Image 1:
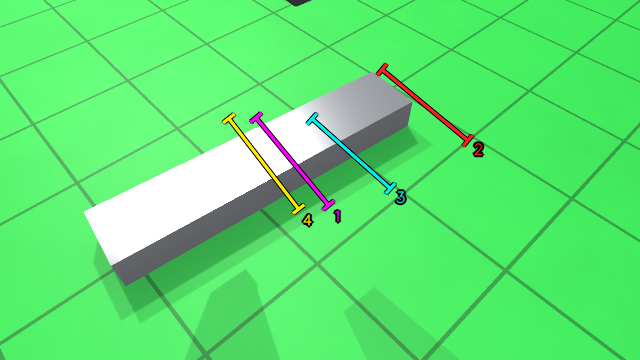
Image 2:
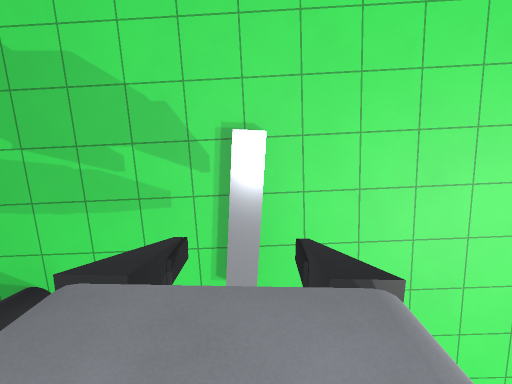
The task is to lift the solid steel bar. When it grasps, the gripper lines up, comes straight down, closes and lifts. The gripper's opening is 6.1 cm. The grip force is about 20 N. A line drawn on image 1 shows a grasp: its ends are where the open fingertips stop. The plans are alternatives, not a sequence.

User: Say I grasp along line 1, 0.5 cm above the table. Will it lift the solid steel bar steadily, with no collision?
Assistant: Yes

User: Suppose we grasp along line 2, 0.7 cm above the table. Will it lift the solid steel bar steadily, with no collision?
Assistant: No.
